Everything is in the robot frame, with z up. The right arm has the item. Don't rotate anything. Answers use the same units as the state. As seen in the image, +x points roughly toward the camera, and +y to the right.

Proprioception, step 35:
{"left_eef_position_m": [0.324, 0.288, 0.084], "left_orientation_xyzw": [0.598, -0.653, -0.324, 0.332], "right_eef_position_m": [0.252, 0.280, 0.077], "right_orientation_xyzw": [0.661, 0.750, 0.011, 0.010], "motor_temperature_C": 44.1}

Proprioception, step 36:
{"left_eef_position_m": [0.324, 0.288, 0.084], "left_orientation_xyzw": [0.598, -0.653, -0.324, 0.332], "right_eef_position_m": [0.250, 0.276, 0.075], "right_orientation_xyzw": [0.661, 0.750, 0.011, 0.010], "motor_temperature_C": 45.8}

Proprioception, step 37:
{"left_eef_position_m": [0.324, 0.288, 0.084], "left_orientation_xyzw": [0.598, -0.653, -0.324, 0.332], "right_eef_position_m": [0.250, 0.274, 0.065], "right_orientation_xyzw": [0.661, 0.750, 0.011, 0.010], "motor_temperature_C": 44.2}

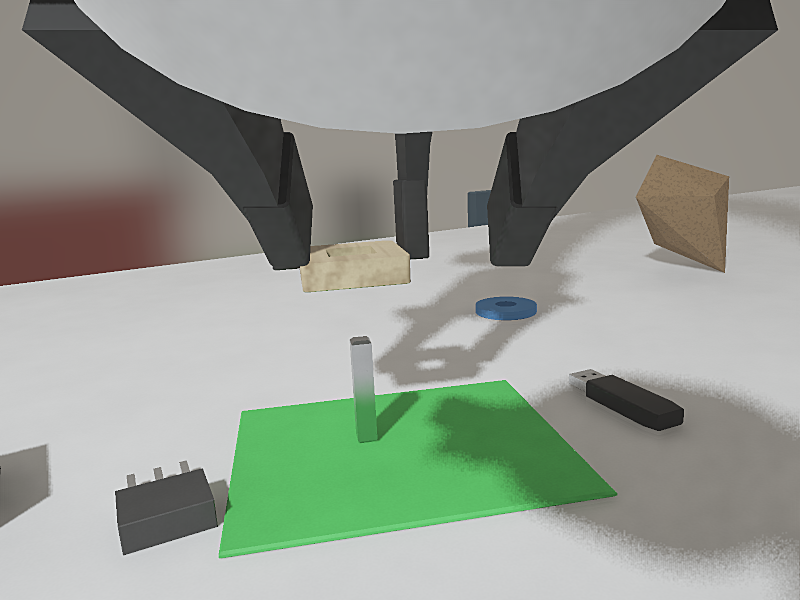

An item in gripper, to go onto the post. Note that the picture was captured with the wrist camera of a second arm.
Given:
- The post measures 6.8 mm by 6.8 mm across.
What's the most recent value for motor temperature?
44.2 C
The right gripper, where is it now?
[0.250, 0.274, 0.065]
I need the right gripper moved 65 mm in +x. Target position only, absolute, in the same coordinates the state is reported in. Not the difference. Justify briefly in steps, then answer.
Now at [0.250, 0.274, 0.065]
Move by [0.065, 0.000, 0.000]
x: 0.250 + 0.065 = 0.315
y: 0.274 + 0.000 = 0.274
z: 0.065 + 0.000 = 0.065
Final answer: [0.315, 0.274, 0.065]
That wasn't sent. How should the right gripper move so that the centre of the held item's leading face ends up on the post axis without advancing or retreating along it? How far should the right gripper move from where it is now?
[0.011, 0.002, 0.000]
